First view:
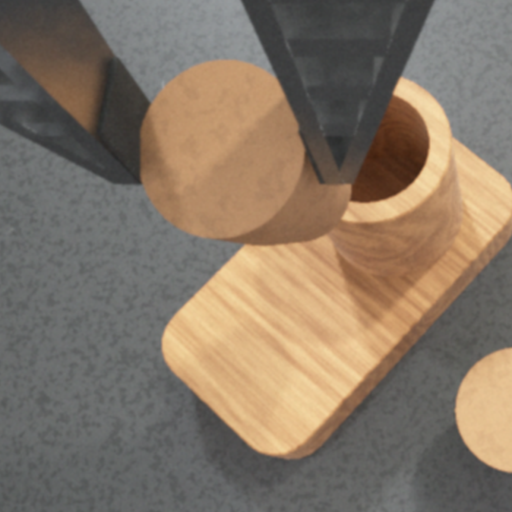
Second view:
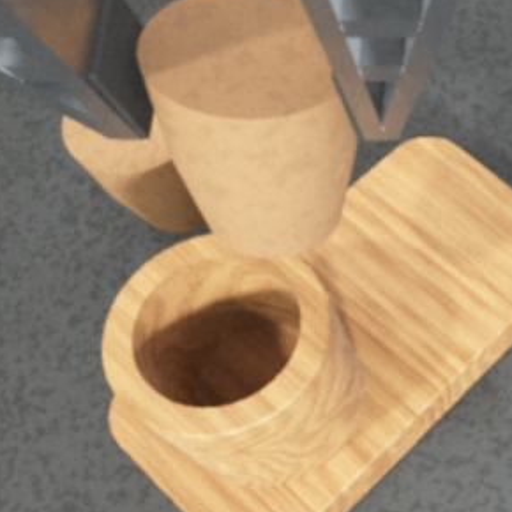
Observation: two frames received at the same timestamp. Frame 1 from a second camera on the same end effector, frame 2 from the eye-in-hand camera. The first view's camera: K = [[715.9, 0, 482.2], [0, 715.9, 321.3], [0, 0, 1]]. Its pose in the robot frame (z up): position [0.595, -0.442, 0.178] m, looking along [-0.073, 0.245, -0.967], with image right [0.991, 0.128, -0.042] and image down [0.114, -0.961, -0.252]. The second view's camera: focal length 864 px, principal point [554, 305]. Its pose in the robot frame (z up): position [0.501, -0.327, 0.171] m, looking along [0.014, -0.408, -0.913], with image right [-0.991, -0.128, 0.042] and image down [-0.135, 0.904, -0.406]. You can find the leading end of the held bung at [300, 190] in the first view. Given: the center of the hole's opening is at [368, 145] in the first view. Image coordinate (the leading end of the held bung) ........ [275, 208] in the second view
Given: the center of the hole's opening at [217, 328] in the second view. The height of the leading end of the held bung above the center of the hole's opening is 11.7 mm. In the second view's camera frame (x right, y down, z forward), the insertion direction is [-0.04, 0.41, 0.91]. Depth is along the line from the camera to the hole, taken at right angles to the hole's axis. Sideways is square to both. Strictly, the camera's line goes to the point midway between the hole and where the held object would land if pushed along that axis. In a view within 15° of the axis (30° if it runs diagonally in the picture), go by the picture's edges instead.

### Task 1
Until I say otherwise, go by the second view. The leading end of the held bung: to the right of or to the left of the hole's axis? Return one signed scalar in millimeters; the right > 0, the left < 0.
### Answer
10.0
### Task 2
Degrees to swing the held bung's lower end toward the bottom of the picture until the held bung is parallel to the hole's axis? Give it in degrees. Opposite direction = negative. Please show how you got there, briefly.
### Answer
Lower end at [275, 208]
20 mm back along its center line: [260, 107]
If it were straight, that would be at [237, 131]
The difference has a component of 28.0 px toward the top of the picture
At about 6.24 px/mm, that's 28.0 / 6.24 = 4.5 mm
Its top leans asin(4.5 / 20) = 13° that way, so its lower end points toward the bottom of the picture
So: -13
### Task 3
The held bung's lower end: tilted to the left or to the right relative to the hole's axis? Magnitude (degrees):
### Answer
7° left
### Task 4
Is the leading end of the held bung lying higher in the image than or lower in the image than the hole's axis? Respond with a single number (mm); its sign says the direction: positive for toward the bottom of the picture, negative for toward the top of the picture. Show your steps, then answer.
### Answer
Lower end at [275, 208], hole at [217, 328]
Gap along the axis ≈ 11.7 mm
Pushed straight in, it lands at [293, 244]
Its miss has a component of 86.8 px toward the top of the picture
Scale that way ≈ 5.63 px/mm
Offset = 86.8 / 5.63 = 15.4 mm
So: -15.4
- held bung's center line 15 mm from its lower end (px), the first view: [264, 171]
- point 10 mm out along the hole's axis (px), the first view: [358, 121]
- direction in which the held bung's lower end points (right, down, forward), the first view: [0.16, 0.03, 0.99]
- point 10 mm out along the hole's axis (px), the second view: [196, 302]
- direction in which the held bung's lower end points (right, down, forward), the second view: [-0.16, 0.60, 0.79]
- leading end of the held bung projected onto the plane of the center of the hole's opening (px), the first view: [317, 214]
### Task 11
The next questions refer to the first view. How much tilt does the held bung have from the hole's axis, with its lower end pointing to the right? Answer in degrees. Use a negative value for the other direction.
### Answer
12
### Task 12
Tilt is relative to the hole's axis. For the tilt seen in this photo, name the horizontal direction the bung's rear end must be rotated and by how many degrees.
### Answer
Right, 12°
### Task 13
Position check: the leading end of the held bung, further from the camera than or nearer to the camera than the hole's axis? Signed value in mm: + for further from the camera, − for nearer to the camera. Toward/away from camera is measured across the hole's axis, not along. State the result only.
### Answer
-9.0
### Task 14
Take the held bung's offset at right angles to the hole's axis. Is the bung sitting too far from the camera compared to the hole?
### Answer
No
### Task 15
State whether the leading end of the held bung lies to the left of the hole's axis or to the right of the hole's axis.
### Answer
left
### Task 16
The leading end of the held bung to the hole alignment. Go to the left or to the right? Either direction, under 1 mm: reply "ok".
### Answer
right
